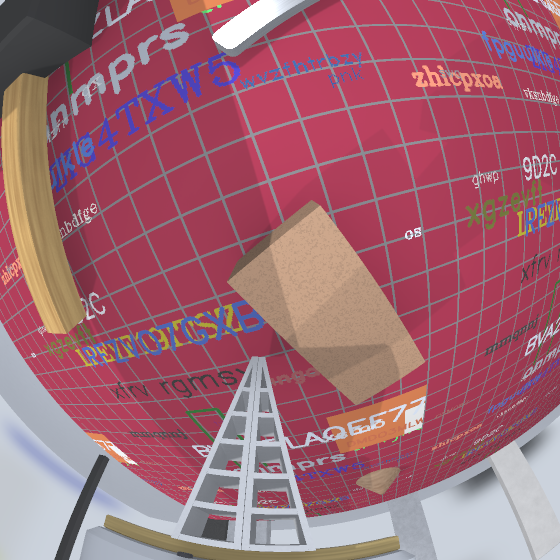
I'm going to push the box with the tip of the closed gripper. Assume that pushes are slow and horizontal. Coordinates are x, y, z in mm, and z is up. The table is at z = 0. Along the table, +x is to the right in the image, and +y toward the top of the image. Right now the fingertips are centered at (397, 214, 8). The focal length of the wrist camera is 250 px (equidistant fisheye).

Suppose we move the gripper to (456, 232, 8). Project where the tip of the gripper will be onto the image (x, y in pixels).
(374, 338)

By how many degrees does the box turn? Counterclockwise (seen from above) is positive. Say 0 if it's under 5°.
37

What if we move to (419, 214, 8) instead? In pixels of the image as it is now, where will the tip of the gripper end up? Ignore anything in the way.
(301, 366)

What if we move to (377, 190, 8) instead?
(228, 394)

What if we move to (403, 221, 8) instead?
(271, 357)
